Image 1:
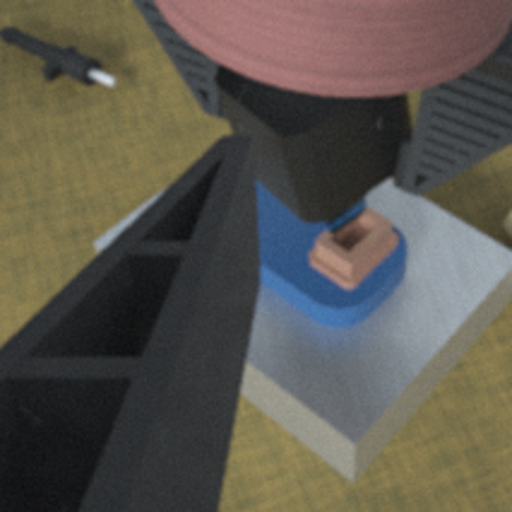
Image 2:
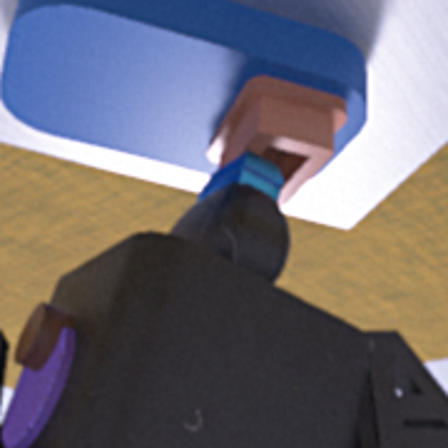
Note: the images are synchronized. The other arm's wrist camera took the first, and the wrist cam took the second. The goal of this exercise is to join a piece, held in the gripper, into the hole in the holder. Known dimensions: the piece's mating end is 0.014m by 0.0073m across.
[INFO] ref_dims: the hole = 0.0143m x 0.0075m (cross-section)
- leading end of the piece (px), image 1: (342, 219)
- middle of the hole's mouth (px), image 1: (354, 231)
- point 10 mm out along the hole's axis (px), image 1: (355, 208)
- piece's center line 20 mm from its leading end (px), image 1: (331, 170)
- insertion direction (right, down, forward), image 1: [-0.03, 0.68, 0.73]
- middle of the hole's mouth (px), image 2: (272, 171)
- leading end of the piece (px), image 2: (245, 169)
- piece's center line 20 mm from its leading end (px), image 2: (213, 280)
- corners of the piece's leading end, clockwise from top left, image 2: (213, 172), (249, 149), (278, 166), (241, 187)
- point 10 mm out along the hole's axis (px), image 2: (269, 225)
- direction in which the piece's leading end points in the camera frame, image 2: [0.27, -0.81, 0.51]
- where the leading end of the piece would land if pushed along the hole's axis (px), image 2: (245, 163)
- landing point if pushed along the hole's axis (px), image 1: (342, 222)
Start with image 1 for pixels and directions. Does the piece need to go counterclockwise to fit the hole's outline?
Yes
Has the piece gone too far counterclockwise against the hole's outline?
No
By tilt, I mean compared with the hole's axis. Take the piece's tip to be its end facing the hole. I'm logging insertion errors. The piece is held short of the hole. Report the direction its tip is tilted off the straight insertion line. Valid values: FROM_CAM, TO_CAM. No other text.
TO_CAM
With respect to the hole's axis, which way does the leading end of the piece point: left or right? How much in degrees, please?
10° right
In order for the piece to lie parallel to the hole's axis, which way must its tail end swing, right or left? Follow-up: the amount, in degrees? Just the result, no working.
10° right
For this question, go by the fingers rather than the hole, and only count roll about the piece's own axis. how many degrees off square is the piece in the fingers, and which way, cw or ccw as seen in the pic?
29° cw
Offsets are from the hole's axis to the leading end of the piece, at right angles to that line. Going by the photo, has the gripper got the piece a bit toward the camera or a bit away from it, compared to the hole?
A bit away from the camera, 3.4 mm.
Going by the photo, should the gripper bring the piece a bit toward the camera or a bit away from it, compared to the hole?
A bit toward the camera, 3.4 mm.
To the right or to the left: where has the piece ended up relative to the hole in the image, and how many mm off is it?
To the left, 3.6 mm
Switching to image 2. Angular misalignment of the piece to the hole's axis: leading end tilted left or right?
right
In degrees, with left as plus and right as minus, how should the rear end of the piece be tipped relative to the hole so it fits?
-10°
